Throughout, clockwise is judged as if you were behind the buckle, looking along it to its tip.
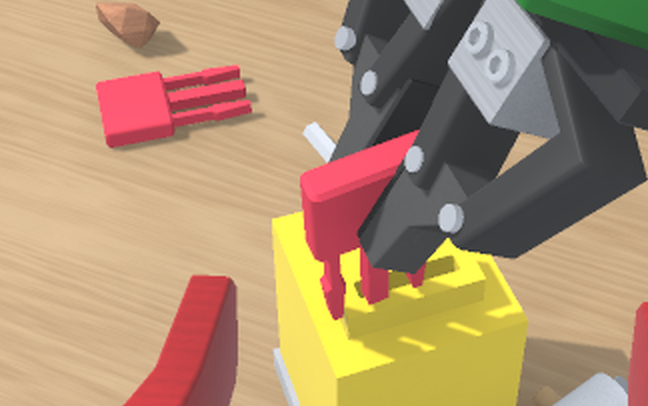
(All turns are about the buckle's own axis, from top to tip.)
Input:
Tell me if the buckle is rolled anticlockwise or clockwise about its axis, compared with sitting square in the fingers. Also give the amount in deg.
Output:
4° anticlockwise
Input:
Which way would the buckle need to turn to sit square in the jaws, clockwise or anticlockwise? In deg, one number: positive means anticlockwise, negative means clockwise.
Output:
-4
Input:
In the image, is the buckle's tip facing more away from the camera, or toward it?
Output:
away
